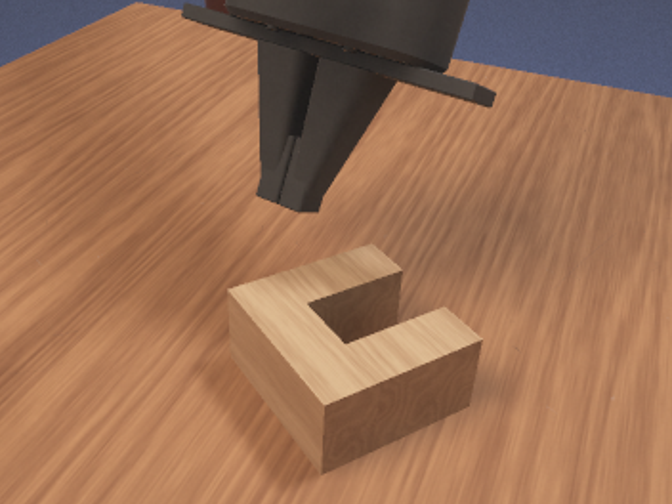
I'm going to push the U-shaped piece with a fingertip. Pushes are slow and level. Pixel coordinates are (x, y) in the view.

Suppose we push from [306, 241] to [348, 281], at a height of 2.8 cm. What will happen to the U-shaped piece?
It slides, and turns clockwise by about 15° (seen from above).
